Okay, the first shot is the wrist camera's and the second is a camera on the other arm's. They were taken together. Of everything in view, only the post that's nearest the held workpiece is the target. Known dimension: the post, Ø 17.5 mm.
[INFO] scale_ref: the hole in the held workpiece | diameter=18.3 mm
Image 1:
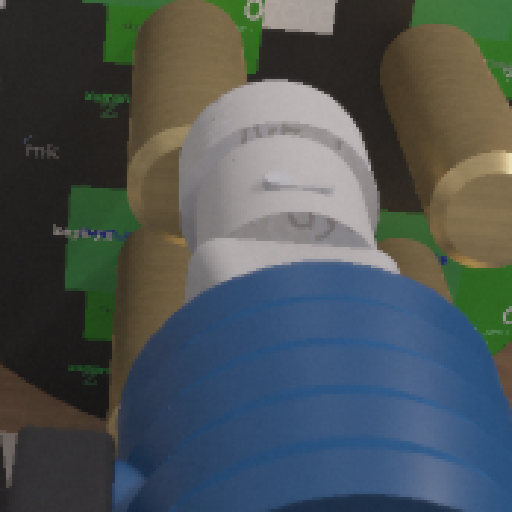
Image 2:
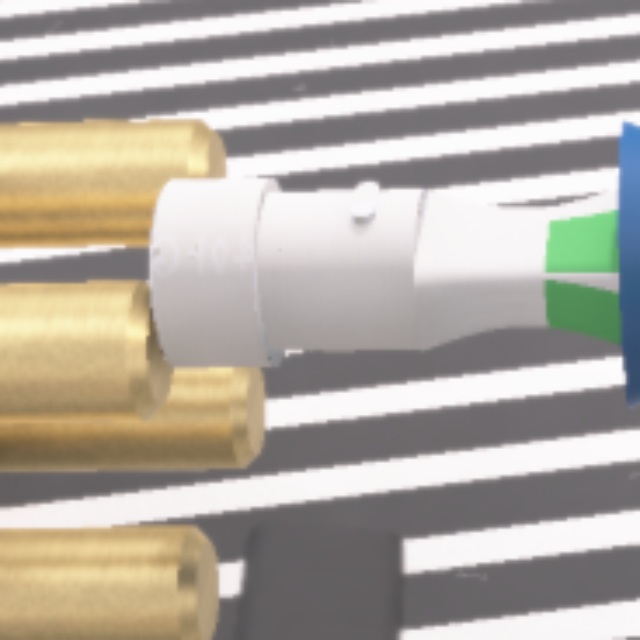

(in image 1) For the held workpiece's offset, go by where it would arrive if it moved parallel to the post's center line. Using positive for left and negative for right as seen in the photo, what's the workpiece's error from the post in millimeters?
-10.4 mm
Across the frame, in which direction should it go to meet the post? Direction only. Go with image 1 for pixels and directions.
left
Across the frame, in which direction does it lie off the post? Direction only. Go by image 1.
right
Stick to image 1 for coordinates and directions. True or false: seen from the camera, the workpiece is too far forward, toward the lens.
True
